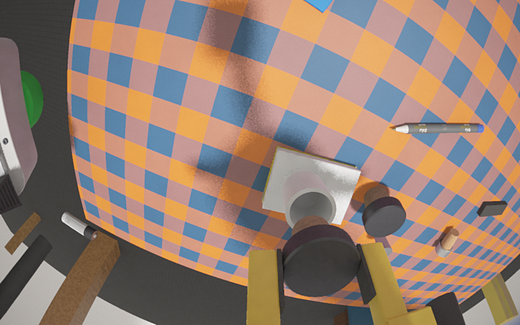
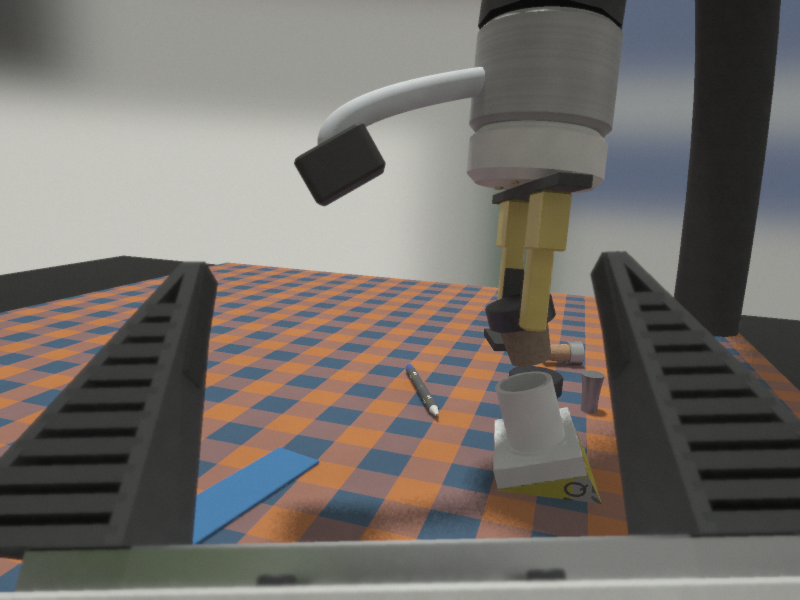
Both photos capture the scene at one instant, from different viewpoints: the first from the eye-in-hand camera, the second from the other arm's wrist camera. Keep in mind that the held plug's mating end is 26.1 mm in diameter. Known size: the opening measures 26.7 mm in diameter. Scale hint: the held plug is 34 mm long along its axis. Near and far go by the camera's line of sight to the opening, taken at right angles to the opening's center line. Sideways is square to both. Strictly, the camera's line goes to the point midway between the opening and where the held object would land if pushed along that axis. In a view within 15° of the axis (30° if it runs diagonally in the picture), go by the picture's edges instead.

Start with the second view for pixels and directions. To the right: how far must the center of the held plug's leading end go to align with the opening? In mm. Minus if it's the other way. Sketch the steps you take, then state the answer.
Leading end at (531,359), opening at (523,382)
Gap along the axis ≈ 12.0 mm
Pushed straight in, it lands at (535,379)
Its miss has a component of 13.1 px to the right
Scale that way ≈ 1.82 px/mm
Offset = 13.1 / 1.82 = 7.2 mm
Answer: -7.2
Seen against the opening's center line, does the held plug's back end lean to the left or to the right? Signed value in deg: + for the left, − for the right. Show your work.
Leading end at (531,359)
30 mm back along its center line: (519,308)
If it were straight, that would be at (519,308)
The difference has a component of 0.0 px to the right
At about 1.87 px/mm, that's 0.0 / 1.87 = 0.0 mm
Its back end leans asin(0.0 / 30) = 0° that way
Answer: 0
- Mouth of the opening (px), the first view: (311,212)
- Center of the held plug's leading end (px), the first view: (311,232)
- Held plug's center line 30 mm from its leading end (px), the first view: (320,265)
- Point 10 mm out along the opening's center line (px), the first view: (314,219)
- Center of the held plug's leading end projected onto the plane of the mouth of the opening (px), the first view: (307,222)
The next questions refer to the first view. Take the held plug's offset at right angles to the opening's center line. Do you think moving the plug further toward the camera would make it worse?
No
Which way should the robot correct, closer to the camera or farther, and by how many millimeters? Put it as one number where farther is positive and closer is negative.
-6.0 mm
